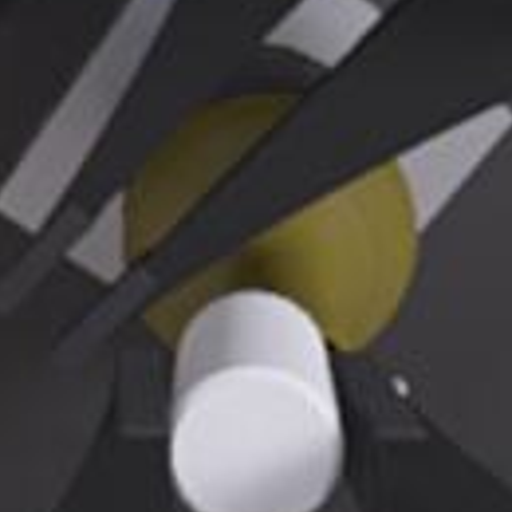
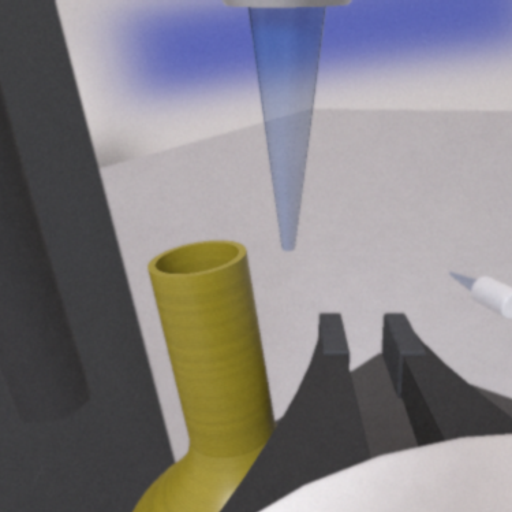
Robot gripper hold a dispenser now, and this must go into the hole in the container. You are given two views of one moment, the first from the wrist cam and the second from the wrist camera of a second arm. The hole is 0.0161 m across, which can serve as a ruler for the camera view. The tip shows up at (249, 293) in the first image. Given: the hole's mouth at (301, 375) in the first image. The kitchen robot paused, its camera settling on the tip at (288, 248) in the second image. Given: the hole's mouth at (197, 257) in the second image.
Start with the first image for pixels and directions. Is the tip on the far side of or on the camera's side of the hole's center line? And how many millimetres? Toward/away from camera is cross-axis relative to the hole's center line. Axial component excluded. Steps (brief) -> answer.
The first image: tip at (249, 293), hole at (301, 375)
The second image: tip at (288, 248), hole at (197, 257)
Let g be the gap along the axis, d the offset away from the first image's camera, and s the offset to the right in the first image
s ≈ -5.6 mm
In the first image it looks -15.4 mm out along the axis: 0.42 g + 0.91 d + 0.03 s = -15.4
In the second image it looks -1.5 mm out along the axis: 0.95 g + 0.23 d - 0.23 s = -1.5
Solving: g = 1.3 mm, d = -17.3 mm
So: camera's side, 17.3 mm
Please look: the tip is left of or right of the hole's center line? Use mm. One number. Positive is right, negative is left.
-5.6
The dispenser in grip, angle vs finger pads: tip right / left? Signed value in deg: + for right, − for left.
6
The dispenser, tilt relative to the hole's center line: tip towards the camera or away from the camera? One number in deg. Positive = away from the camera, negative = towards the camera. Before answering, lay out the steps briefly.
Tip at (249, 293)
50 mm back along its center line: (251, 385)
If it were straight, that would be at (274, 424)
The difference has a component of 41.7 px towards the camera
At about 6.76 px/mm, that's 41.7 / 6.76 = 6.2 mm
Its back end leans asin(6.2 / 50) = 7° that way, so its tip points away from the camera
So: 7
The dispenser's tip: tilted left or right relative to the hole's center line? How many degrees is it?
right, 2°
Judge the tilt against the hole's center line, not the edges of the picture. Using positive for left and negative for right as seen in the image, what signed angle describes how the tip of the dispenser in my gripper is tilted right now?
-2°
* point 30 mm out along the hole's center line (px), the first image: (321, 454)
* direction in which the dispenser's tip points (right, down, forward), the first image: [0.11, -0.31, 0.94]
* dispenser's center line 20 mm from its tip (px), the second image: (287, 134)
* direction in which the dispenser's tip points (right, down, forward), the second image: [0.01, 0.88, 0.48]
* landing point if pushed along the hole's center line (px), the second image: (289, 255)
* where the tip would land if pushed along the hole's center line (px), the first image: (248, 290)
